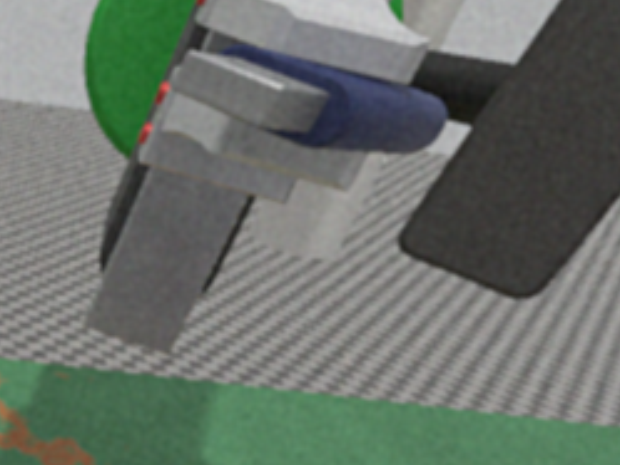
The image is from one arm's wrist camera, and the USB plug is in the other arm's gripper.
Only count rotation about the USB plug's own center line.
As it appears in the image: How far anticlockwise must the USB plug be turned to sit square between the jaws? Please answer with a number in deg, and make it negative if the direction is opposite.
4
